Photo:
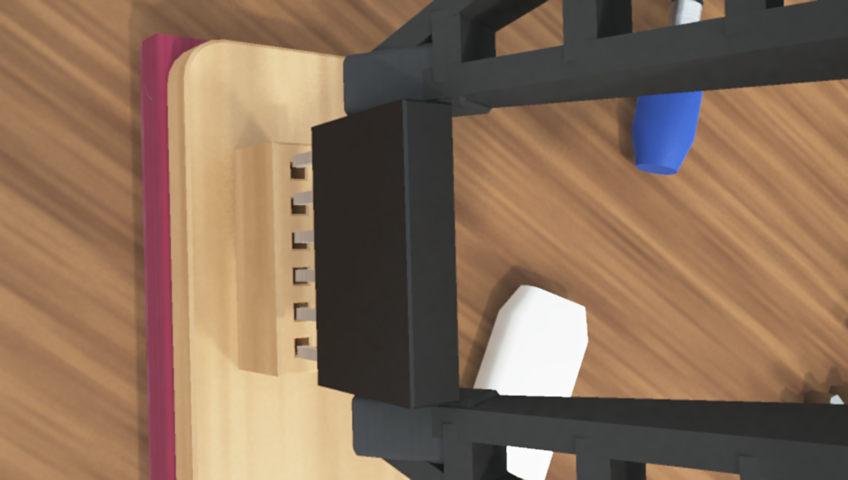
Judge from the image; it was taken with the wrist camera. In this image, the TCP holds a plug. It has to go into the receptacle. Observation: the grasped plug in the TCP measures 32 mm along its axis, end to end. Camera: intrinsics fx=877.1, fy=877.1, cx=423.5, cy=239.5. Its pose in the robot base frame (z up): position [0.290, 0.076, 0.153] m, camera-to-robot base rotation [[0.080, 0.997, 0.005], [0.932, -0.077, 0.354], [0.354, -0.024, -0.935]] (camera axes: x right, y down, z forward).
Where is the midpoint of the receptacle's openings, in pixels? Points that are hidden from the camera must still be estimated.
[300, 258]

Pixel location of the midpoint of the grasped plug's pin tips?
[300, 256]

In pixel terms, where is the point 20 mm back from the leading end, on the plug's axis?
[373, 254]

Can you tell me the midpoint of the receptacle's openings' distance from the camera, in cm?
12.8 cm

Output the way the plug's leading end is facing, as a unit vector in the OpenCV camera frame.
[-0.54, 0.03, 0.84]

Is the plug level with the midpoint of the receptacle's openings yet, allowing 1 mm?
No

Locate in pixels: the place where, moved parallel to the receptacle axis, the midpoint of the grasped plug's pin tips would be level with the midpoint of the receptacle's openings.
[271, 257]

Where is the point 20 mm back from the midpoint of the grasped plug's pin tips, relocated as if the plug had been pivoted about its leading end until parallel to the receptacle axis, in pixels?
[388, 253]

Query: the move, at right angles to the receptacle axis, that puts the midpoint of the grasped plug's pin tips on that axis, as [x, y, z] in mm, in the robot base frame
[0.5, 4.6, -1.5]

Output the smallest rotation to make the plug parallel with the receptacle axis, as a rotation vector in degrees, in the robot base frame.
[-6, 0, 0]

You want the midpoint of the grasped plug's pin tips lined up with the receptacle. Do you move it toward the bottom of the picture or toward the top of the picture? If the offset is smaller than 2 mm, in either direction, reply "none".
none

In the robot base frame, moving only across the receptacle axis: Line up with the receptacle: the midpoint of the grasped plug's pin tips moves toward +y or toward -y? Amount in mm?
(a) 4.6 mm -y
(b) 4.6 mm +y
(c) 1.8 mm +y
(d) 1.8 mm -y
b

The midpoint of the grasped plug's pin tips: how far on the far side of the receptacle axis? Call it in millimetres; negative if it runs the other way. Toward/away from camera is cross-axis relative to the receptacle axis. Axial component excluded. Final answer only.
-4.8

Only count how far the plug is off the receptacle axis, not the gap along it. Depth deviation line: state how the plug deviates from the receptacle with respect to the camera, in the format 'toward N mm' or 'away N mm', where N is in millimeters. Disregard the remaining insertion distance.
toward 4.8 mm

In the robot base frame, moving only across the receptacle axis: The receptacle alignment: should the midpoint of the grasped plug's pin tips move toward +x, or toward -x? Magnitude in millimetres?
0.5 mm +x

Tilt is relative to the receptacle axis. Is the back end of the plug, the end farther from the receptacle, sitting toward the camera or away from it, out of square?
Toward the camera

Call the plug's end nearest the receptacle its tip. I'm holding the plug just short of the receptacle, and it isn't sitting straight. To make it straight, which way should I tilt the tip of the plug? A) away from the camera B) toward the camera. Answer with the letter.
B

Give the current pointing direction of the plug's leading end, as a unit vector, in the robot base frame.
[-0.01, -0.21, -0.98]
